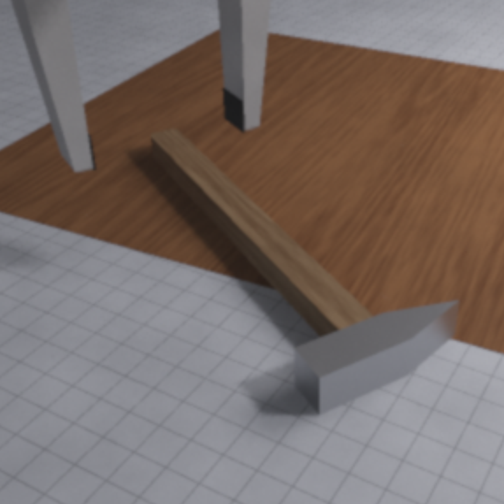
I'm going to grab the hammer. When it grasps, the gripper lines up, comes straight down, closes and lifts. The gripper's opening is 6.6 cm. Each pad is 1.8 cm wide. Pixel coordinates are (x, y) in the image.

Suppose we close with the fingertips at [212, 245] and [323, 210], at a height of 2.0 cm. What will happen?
The fingers miss it, and close on air.
